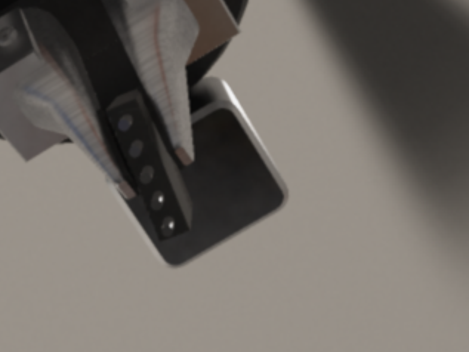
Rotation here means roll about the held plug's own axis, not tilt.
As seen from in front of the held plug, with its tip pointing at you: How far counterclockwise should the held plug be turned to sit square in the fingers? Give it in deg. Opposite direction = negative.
9
